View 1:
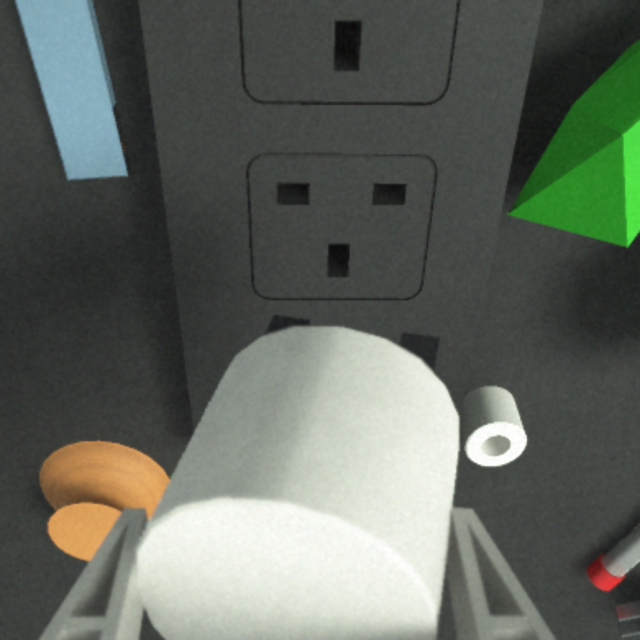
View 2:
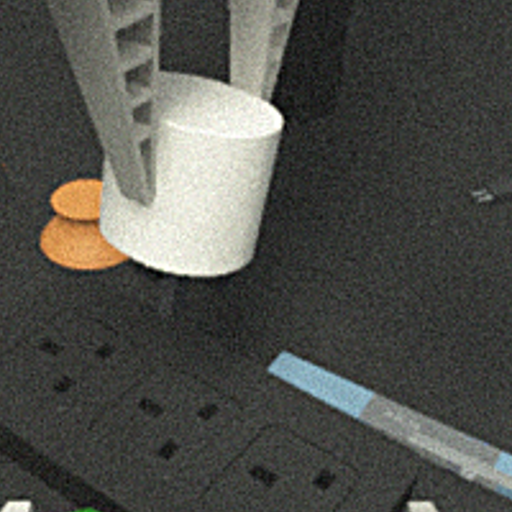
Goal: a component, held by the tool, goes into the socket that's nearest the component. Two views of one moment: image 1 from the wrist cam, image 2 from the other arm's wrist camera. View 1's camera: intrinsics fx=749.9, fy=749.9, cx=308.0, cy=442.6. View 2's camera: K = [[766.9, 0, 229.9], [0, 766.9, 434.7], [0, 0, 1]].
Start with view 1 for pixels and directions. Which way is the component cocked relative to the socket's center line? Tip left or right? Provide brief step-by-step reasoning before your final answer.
Tip at (352, 378)
50 mm back along its center line: (284, 606)
If it were straight, that would be at (371, 618)
The difference has a component of 86.5 px left
At about 7.66 px/mm, that's 86.5 / 7.66 = 11.3 mm
Its back end leans asin(11.3 / 50) = 13° that way, so its tip points right
=> Right

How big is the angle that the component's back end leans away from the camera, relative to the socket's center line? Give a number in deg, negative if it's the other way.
-3

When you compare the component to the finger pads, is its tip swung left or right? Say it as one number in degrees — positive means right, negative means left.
13

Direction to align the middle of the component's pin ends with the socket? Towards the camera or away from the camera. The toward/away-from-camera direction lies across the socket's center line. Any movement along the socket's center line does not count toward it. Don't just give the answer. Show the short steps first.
View 1: tip at (352, 378), socket at (339, 232)
View 2: tip at (168, 287), socket at (167, 417)
Let g be the gap along the axis, d the offset away from view 1's camera, and s the offset to the right in view 1
s ≈ 0.3 mm
In view 1 it looks 25.3 mm out along the axis: 0.47 g + 0.88 d = 25.3
In view 2 it looks 1.8 mm across the axis (right is positive): -0.83 d - 0.56 s = 1.8
Solving: g = 58.3 mm, d = -2.4 mm
=> Away

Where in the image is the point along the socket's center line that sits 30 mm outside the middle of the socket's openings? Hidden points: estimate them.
(345, 302)

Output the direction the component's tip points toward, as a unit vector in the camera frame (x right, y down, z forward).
[0.22, -0.66, 0.72]

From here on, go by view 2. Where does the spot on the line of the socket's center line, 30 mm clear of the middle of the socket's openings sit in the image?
(164, 354)

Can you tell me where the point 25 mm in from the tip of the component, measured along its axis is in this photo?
(182, 205)

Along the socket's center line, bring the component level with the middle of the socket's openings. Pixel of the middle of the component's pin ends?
(172, 420)

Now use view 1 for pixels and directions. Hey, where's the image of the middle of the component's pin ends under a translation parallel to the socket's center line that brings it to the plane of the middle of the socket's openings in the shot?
(339, 223)
